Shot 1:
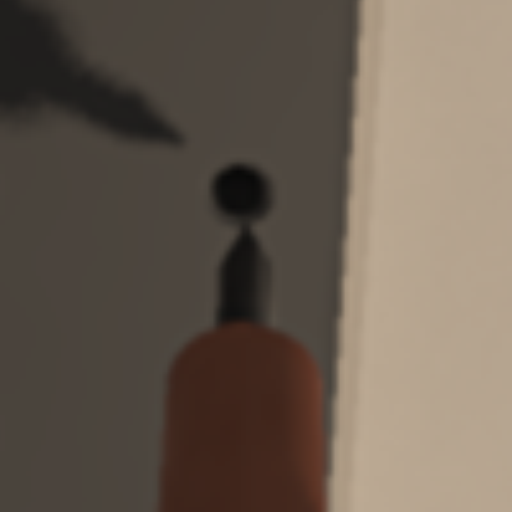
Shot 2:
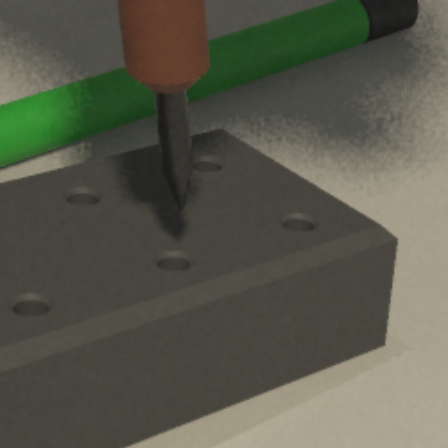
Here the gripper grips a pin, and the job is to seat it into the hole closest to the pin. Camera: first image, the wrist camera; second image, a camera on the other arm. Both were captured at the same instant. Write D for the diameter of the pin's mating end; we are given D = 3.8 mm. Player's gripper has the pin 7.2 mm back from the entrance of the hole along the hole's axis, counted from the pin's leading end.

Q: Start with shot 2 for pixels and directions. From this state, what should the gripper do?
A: Swing the pin's tail end 5° to the right and 5° away from the viewer, pivoting on its tip. Shift the pin 0.8 mm to the left. Then guide it straight in.
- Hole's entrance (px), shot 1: (238, 193)
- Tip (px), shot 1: (246, 228)
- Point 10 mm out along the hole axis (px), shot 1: (236, 251)
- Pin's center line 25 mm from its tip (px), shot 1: (242, 450)
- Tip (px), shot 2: (181, 209)
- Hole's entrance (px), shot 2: (173, 260)
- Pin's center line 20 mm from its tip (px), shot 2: (166, 55)
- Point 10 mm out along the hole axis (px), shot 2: (174, 187)
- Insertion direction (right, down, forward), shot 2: [-0.12, 0.77, 0.63]
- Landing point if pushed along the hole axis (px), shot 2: (180, 261)
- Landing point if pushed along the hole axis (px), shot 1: (247, 186)
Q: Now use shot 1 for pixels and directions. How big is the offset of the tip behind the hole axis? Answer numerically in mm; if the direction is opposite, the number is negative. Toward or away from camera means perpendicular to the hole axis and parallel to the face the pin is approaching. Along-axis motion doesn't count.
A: -0.6
